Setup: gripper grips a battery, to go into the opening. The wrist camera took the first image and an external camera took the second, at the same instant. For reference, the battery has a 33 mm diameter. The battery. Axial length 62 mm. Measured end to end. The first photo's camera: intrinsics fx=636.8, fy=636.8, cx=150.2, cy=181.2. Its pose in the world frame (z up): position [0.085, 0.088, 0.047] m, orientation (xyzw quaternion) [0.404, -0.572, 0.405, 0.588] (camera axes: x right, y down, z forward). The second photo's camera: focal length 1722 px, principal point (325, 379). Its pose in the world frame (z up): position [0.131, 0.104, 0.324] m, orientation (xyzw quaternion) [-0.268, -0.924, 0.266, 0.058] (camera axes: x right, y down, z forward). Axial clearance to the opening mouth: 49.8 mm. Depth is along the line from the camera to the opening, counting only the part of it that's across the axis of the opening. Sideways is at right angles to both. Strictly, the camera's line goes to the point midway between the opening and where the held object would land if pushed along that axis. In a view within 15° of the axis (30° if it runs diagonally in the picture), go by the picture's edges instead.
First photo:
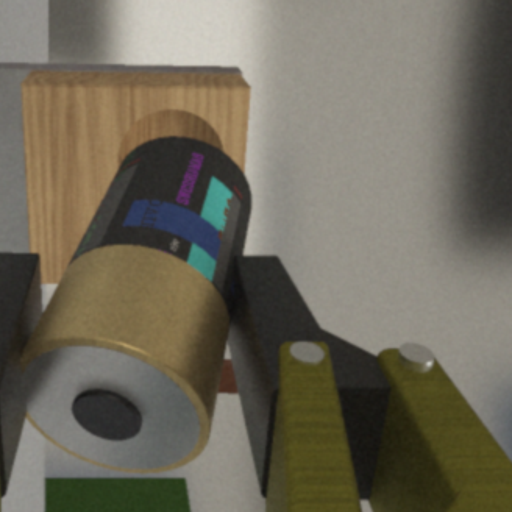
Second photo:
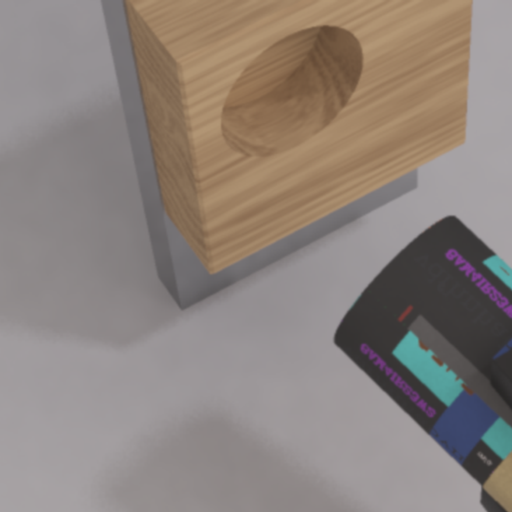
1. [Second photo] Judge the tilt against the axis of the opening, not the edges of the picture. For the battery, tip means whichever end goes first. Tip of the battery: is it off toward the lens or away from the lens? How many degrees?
Toward the lens, 18°

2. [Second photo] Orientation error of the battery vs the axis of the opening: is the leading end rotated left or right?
left

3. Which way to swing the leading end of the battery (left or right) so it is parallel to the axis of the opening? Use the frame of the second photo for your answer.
right

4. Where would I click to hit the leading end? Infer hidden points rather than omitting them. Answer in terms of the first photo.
(182, 196)

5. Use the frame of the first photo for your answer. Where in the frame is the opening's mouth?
(171, 161)

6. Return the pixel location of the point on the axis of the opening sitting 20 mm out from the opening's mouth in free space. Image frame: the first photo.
(174, 183)

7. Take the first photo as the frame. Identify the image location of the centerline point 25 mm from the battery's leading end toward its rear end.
(158, 265)

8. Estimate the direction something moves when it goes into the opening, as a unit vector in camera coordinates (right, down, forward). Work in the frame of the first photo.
[-0.01, -0.35, 0.94]

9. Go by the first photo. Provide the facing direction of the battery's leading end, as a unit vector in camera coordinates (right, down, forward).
[0.23, -0.54, 0.81]

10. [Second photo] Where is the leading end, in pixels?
(394, 279)

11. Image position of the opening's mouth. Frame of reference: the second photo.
(293, 92)

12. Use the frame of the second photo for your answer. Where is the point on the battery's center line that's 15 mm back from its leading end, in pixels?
(451, 333)

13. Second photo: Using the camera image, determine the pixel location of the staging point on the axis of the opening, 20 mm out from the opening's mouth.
(345, 157)

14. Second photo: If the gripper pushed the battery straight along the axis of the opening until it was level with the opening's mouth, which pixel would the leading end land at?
(259, 109)

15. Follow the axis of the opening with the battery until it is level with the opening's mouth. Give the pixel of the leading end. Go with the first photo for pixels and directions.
(172, 137)

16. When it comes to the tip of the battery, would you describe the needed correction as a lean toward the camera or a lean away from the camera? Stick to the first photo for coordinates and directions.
Away

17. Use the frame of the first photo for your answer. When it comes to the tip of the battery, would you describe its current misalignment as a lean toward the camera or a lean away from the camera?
Toward
